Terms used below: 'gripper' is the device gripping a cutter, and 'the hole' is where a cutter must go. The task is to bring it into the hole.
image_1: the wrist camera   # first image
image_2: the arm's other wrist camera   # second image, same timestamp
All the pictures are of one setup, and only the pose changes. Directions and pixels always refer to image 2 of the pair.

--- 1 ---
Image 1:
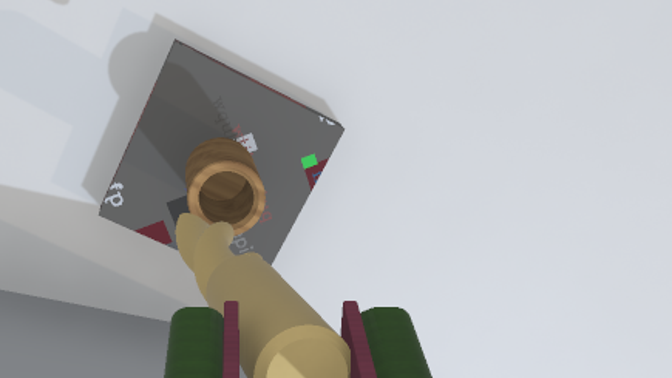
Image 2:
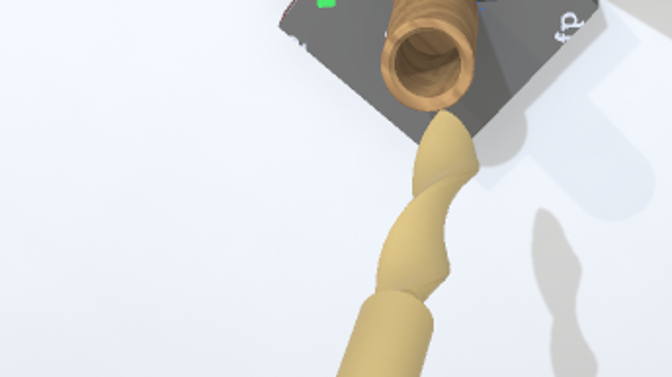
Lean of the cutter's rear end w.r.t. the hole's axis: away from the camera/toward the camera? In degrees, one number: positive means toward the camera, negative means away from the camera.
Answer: -7
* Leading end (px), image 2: x=455, y=137
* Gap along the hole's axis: 28.2 mm

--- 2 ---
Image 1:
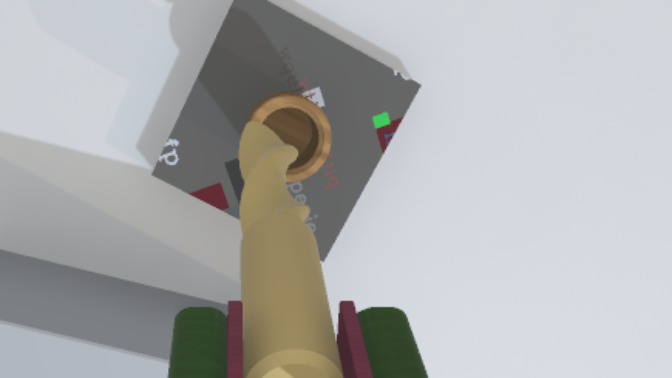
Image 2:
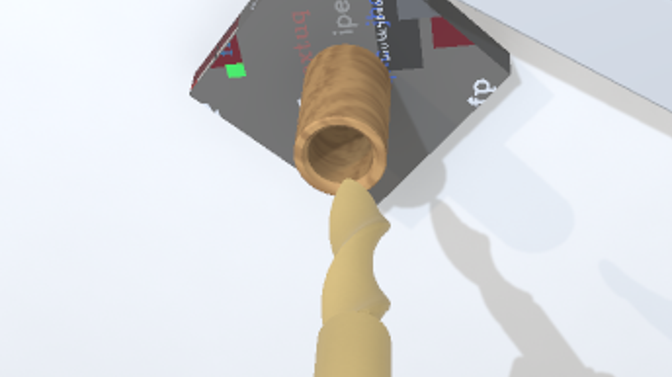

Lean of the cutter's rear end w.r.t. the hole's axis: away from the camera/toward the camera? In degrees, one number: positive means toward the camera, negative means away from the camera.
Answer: +13
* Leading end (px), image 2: x=360, y=203
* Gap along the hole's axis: 13.6 mm

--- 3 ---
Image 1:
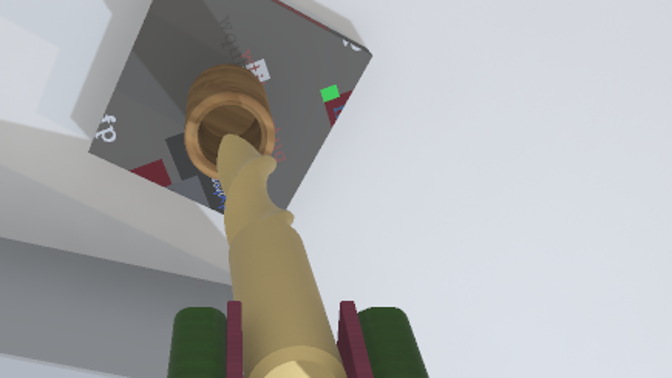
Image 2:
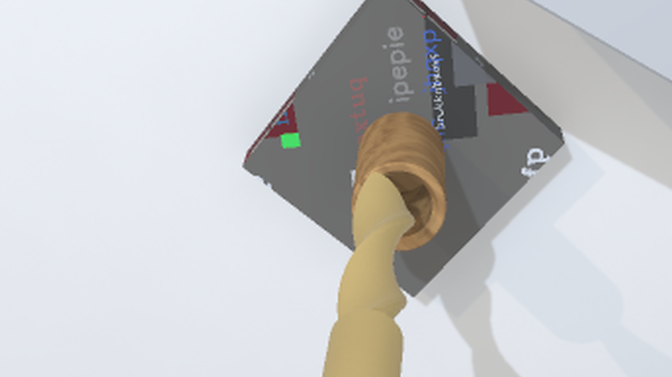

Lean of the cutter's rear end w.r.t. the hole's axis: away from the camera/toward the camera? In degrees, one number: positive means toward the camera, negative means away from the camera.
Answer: -1
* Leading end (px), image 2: x=387, y=197
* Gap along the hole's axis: 2.7 mm
